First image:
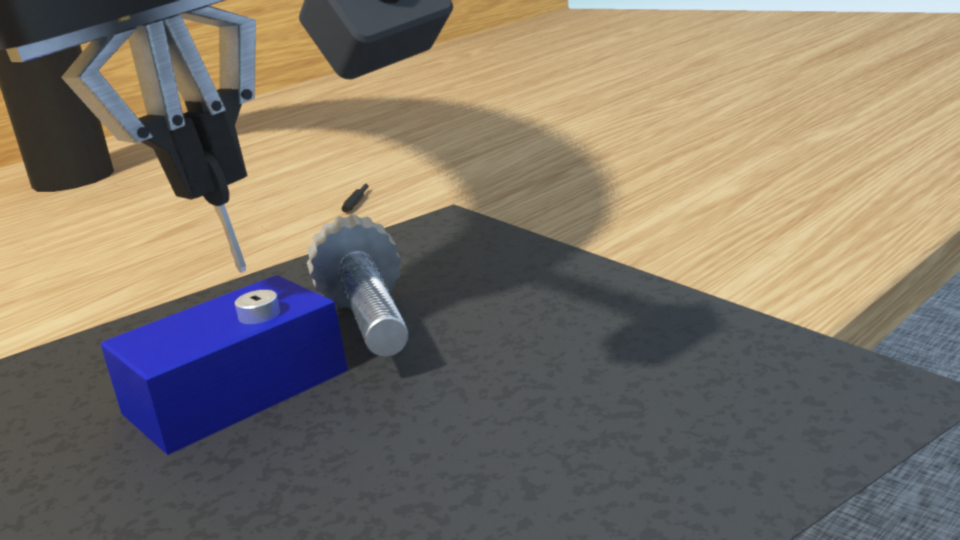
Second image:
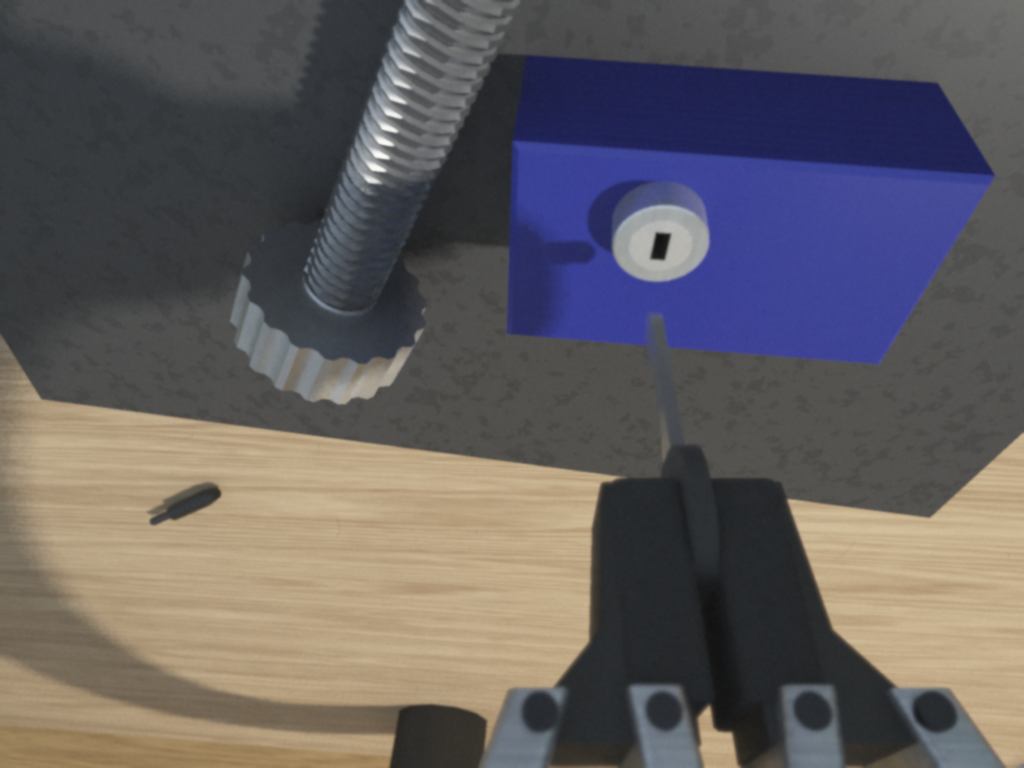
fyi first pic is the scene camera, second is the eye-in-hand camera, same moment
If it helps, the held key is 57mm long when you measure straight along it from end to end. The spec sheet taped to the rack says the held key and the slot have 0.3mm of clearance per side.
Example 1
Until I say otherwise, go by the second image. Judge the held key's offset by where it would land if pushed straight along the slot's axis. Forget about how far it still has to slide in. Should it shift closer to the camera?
Yes

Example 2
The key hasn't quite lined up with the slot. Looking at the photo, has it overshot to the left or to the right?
It has overshot to the left.

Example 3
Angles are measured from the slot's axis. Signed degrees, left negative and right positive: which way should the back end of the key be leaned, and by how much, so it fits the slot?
-4°

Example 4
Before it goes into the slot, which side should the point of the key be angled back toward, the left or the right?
It should be angled back toward the right.

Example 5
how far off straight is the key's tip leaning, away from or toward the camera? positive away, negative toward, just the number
-5°
